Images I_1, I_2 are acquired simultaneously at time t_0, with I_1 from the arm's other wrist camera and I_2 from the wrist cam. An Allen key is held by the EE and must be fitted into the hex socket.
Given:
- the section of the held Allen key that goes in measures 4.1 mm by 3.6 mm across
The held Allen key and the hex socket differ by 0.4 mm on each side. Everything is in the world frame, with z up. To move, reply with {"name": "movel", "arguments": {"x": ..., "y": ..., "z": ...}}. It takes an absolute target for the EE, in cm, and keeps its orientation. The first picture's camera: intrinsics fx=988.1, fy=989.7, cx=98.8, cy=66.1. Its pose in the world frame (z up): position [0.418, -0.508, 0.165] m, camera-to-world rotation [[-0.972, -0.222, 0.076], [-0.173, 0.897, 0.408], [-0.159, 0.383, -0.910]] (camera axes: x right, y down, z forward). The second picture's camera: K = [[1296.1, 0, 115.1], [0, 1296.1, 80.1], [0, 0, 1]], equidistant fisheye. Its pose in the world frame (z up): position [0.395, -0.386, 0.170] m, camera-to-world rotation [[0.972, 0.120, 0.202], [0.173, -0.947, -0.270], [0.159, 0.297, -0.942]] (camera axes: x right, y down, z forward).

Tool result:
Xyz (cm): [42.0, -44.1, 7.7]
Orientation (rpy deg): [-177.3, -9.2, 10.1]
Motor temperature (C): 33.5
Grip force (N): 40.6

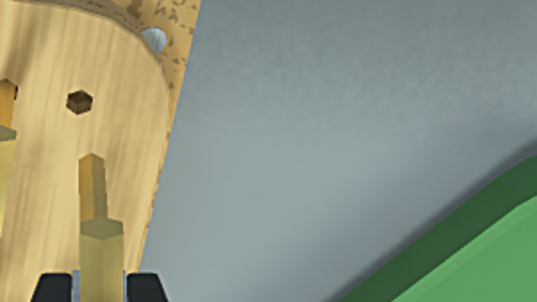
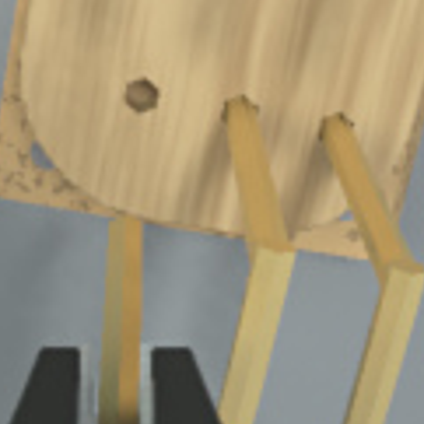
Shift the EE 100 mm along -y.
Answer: {"name": "movel", "arguments": {"x": 42.0, "y": -54.1, "z": 7.7}}

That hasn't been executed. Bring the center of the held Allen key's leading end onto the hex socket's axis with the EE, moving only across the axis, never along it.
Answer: {"name": "movel", "arguments": {"x": 42.0, "y": -43.5, "z": 7.7}}
